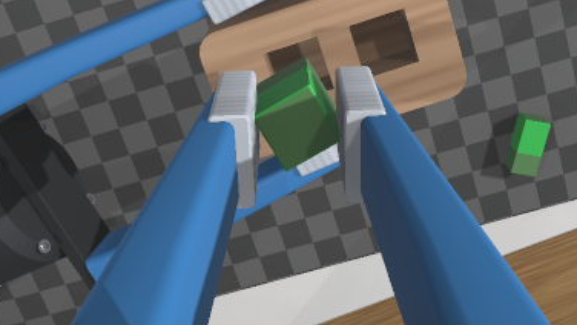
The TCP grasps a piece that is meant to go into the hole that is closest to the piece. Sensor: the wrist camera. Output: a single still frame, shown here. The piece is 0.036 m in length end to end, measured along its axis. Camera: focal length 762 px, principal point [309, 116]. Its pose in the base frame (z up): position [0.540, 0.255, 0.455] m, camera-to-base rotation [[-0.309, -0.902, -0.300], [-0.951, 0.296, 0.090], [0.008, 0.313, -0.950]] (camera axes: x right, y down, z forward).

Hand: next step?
Tilt the piece's back end 2° toward the bottom of the picture, pivoting on its tip. Twist it 12° clockwise, as seen from its back end. Move the piece 0.12 cm to the right and 0.13 cm toward the top of the picture. Then guide it straight in.
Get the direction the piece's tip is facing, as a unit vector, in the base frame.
[-0.04, 0.04, -1.00]
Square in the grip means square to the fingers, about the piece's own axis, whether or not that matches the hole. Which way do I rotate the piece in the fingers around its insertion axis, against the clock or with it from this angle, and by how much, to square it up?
With the clock, 29°
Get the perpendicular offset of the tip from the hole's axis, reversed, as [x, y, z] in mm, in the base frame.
[0.9, -1.5, 0.0]
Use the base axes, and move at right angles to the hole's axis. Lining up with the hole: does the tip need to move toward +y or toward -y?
-y
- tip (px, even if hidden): [295, 93]
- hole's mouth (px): [298, 71]
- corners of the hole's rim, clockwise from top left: [262, 54], [317, 36], [334, 88], [281, 105]
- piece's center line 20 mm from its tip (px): [296, 111]
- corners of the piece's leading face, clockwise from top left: [259, 84], [305, 57], [331, 101], [286, 127]
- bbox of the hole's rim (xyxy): [262, 36, 334, 105]
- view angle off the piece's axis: 14°
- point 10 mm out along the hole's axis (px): [299, 80]
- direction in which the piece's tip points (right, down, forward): [-0.03, -0.27, 0.96]
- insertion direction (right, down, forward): [-0.03, -0.31, 0.95]
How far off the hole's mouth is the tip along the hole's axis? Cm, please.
Unclear from nearly end-on: roughly 0.00 to 2.30 cm. A side view would settle it.
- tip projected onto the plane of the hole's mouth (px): [294, 75]
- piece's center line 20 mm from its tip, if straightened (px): [296, 114]
